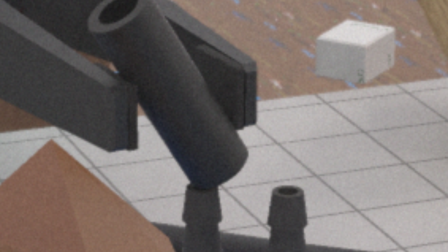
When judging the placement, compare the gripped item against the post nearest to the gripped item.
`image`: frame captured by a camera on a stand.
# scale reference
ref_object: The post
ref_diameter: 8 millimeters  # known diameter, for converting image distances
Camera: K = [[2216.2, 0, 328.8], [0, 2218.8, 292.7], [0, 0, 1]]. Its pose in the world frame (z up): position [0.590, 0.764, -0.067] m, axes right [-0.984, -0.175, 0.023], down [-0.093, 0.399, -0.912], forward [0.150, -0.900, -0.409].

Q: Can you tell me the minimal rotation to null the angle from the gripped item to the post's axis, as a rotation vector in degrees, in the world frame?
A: [20, -24, 0]
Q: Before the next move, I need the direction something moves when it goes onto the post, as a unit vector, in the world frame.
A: [0.00, 0.00, -1.00]
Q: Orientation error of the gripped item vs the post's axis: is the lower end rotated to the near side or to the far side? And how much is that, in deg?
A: Far side, 15°
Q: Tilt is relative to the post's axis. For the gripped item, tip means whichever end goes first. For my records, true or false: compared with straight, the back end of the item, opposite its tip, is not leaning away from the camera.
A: True
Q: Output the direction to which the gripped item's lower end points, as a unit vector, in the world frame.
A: [-0.40, -0.33, -0.85]
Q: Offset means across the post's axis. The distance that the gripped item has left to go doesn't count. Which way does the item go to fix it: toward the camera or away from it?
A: Toward the camera, 2.2 mm.
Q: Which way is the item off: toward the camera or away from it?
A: Away from the camera, 2.2 mm.
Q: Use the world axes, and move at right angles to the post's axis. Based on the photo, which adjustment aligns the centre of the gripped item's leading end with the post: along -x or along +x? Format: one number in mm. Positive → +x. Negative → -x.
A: 2.8
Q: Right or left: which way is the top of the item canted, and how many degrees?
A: Left, 28 degrees
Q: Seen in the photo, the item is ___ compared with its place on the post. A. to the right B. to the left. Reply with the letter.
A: A
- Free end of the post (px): [202, 186]
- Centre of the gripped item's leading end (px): [219, 166]
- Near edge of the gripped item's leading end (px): [223, 184]
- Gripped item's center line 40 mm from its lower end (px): [119, 10]
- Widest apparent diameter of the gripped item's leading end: 67 px
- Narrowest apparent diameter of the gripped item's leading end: 35 px
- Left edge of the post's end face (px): [186, 186]
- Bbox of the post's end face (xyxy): [186, 181, 218, 192]
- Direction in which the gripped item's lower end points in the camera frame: [0.43, 0.69, 0.58]
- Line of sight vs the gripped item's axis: 59°
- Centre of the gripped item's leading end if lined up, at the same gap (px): [202, 170]
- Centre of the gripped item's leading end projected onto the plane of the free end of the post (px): [219, 182]
